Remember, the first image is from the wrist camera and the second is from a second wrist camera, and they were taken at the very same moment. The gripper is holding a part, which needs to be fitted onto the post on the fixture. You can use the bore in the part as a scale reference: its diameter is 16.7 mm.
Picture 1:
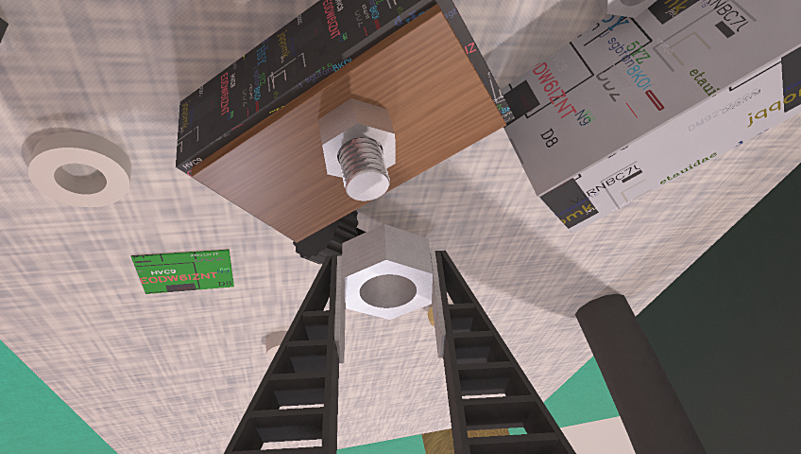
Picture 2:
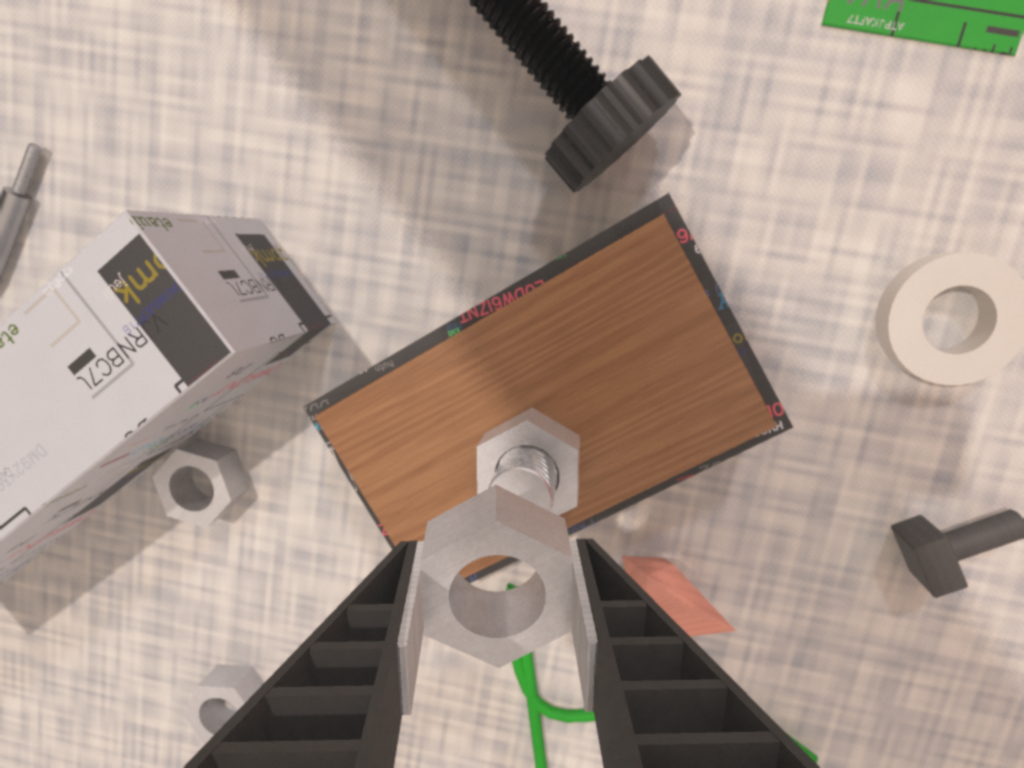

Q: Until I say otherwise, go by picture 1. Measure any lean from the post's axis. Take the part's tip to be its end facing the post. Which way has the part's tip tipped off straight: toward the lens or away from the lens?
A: Away from the lens, by 7°.
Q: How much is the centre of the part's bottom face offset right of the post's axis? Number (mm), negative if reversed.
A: 0.7
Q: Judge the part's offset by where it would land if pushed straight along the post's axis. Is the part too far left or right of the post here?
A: right
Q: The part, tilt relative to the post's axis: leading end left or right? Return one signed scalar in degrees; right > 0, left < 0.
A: 8
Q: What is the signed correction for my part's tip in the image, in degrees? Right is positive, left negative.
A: -8°
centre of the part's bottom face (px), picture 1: (386, 255)
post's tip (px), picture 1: (367, 186)
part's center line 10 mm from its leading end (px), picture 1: (387, 282)
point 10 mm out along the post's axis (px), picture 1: (373, 209)
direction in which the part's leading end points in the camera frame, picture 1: [-0.05, -0.73, 0.68]
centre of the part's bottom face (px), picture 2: (497, 553)
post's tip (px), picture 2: (519, 499)
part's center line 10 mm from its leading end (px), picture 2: (497, 585)
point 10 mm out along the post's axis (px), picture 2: (513, 516)
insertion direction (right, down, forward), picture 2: [0.13, -0.20, 0.97]
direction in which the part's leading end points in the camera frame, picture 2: [-0.02, -0.31, 0.95]
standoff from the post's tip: 28.8 mm
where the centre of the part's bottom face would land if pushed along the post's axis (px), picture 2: (516, 498)
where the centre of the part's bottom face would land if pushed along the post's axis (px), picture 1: (370, 186)
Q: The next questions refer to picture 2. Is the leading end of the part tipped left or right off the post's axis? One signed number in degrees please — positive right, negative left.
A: -10
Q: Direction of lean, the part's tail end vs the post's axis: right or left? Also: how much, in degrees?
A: right, 10 degrees
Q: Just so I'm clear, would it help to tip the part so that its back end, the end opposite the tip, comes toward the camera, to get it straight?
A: Yes
